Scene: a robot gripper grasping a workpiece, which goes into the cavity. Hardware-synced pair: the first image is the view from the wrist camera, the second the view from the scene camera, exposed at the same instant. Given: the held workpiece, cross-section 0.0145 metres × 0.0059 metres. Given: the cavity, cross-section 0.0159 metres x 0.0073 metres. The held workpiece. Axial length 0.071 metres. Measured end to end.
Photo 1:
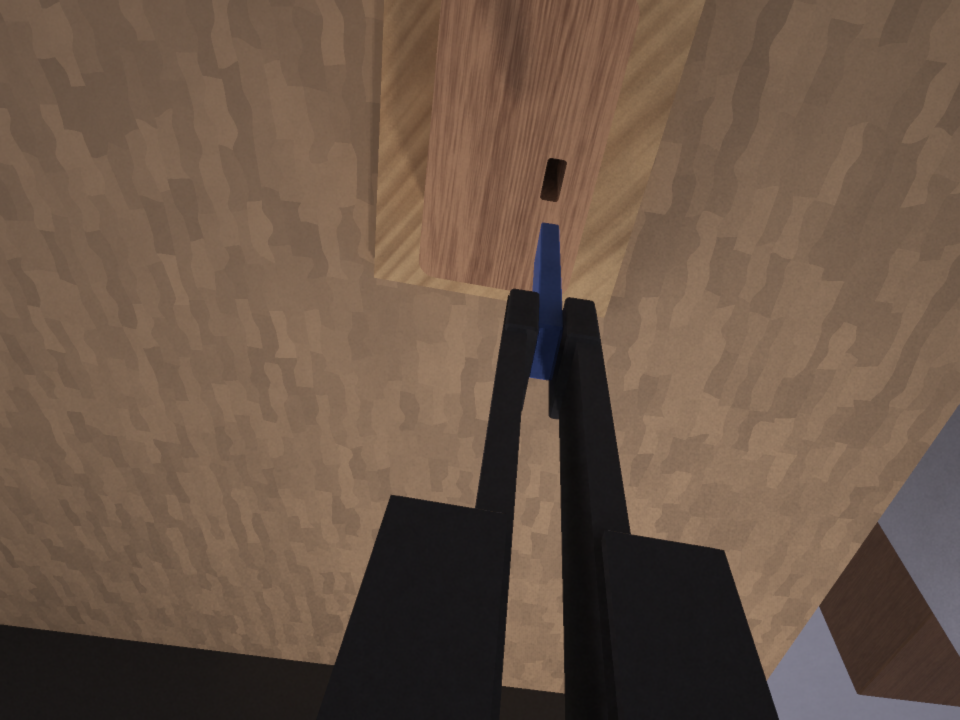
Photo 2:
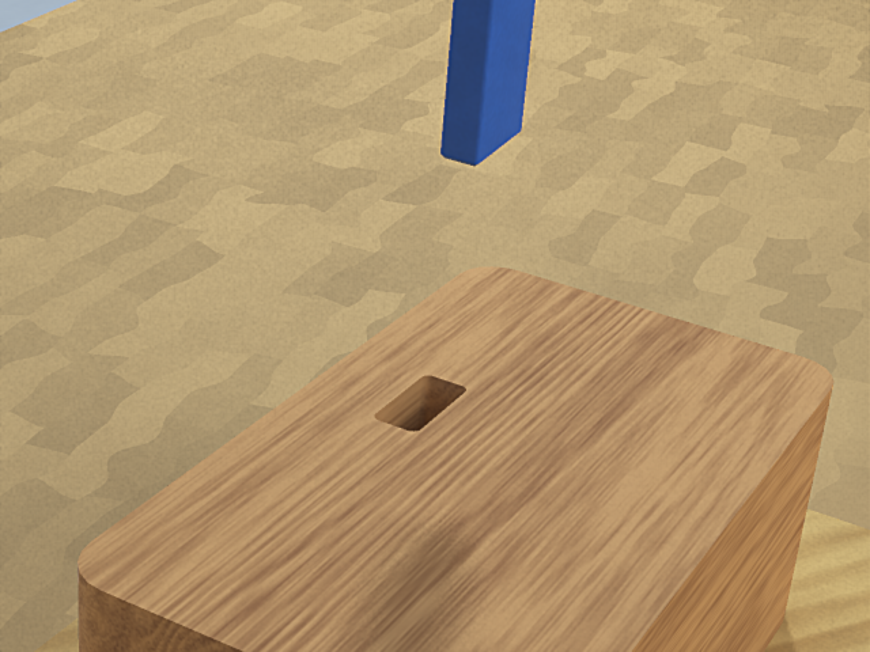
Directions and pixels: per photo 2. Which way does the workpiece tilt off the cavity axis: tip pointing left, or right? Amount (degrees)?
0 deg
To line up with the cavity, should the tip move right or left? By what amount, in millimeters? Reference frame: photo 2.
Left, 5.0 mm
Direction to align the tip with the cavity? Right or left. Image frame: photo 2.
Left
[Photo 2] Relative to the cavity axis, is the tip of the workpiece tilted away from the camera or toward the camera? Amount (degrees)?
Away, 3 deg
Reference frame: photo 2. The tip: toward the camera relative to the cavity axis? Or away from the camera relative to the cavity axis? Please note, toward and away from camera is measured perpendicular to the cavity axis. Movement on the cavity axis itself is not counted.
Away
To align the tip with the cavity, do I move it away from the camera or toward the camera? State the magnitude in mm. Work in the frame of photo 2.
Toward, 9.1 mm
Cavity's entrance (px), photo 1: [553, 180]
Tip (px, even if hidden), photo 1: [546, 243]
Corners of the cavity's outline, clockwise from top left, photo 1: [548, 157], [567, 160], [558, 202], [539, 199]
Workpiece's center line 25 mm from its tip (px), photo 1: [545, 273]
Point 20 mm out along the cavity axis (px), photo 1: [553, 197]
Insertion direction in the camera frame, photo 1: [0.10, -0.57, 0.82]
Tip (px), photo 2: [481, 146]
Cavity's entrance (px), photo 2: [421, 402]
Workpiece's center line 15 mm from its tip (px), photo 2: [491, 43]
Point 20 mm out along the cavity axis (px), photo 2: [432, 276]
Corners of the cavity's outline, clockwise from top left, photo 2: [370, 417], [425, 373], [469, 388], [416, 433]
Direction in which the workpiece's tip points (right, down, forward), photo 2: [-0.08, 0.87, 0.49]
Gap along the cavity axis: 36.2 mm
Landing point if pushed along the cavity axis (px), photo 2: [458, 375]
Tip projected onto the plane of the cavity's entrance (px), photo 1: [546, 206]
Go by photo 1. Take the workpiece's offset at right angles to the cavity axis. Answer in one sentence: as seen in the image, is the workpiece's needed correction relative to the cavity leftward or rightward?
Its needed correction is rightward.
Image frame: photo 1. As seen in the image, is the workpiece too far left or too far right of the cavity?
Too far left
